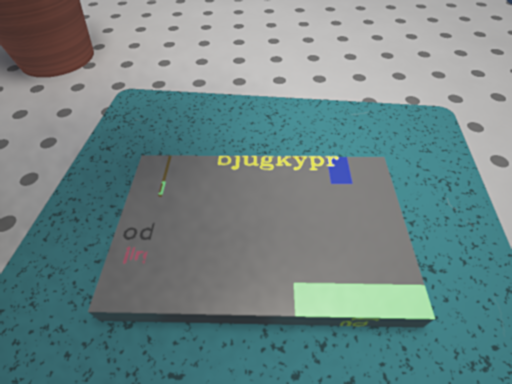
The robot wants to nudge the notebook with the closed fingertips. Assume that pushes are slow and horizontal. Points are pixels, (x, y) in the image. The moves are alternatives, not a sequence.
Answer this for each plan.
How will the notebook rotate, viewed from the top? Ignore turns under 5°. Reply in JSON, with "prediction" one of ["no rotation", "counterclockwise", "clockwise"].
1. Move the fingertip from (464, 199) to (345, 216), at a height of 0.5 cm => {"prediction": "no rotation"}
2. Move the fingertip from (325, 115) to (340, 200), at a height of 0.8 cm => {"prediction": "clockwise"}
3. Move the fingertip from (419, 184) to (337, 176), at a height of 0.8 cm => {"prediction": "counterclockwise"}
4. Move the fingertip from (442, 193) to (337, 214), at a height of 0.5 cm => {"prediction": "no rotation"}
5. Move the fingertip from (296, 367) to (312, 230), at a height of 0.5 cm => {"prediction": "counterclockwise"}
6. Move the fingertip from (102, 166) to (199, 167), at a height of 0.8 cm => {"prediction": "clockwise"}
